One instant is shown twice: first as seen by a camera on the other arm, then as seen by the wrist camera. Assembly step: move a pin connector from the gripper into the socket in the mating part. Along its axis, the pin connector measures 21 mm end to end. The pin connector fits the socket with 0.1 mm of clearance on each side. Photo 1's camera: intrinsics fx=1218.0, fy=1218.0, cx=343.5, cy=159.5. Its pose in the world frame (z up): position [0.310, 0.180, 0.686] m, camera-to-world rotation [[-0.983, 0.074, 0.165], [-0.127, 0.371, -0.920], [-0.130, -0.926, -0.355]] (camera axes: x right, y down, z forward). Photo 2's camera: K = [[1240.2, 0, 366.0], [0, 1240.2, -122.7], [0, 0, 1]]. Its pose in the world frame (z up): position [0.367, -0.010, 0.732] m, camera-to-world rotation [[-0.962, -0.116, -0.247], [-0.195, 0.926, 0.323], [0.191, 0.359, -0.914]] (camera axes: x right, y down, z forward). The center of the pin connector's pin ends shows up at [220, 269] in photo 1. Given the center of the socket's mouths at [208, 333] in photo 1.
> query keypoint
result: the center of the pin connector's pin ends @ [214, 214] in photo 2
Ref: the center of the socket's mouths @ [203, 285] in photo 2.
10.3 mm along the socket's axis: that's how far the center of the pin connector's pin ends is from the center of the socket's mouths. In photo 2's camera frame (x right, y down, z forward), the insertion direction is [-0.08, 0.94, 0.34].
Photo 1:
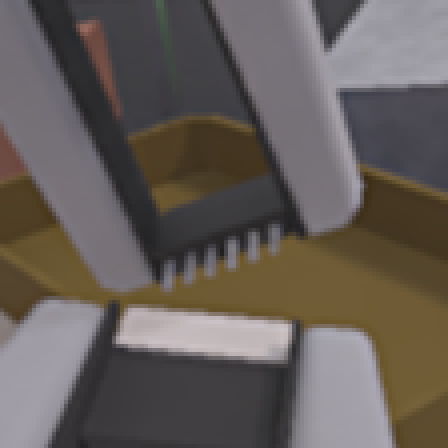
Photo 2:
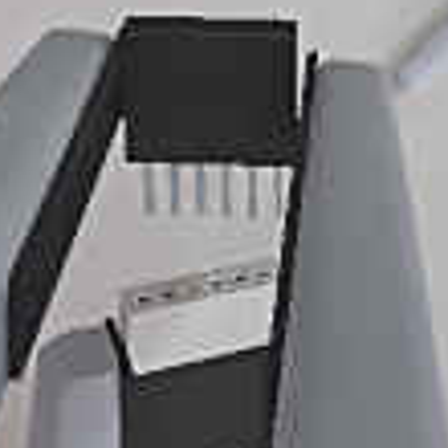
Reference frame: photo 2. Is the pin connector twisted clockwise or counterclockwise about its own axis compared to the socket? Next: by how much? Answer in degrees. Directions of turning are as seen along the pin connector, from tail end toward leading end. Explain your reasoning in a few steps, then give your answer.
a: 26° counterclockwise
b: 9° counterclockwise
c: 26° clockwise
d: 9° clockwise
Across its leading end, its midline runs from [146, 212] to [282, 216]
Matched to the socket, that would run from [147, 230] to [278, 199]
So it's rolled about 26° clockwise
Final answer: c

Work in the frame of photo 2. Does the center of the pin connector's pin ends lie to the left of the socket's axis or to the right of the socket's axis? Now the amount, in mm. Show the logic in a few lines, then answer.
Leading end at [214, 214], socket at [203, 285]
Gap along the axis ≈ 10.3 mm
Pushed straight in, it lands at [210, 299]
Its miss has a component of 7.0 px right
Scale that way ≈ 9.84 px/mm
Offset = 7.0 / 9.84 = 0.7 mm
Final answer: Right, 0.7 mm

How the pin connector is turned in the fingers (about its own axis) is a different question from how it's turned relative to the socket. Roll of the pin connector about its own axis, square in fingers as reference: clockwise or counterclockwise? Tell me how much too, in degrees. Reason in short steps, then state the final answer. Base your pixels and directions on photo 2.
Across its leading end, its midline runs from [146, 212] to [282, 216]
Square in the fingers, that would run from [146, 212] to [282, 216]
So it's rolled about 0°
Final answer: 0°

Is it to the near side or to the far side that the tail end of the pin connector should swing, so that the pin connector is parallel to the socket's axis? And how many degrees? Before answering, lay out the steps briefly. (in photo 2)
Leading end at [214, 214]
20 mm back along its center line: [209, 32]
If it were straight, that would be at [223, 33]
The difference has a component of 1.1 px to the far side
At about 4.99 px/mm, that's 1.1 / 4.99 = 0.2 mm
Its tail end leans asin(0.2 / 20) = 1° that way, so its leading end points to the near side
Final answer: Near side, 1°

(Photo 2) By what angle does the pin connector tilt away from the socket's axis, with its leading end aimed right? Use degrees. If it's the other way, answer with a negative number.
4

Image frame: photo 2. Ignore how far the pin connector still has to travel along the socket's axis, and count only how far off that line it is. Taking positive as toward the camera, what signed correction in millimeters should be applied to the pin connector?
-2.3 mm

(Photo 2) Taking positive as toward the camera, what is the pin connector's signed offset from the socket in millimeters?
+2.3 mm
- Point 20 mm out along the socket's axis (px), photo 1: [228, 251]
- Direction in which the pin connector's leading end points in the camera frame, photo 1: [0.04, 0.33, -0.94]
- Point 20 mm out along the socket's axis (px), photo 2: [211, 116]
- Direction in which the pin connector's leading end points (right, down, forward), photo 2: [-0.02, 0.94, 0.34]
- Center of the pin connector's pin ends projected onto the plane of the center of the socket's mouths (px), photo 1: [209, 312]
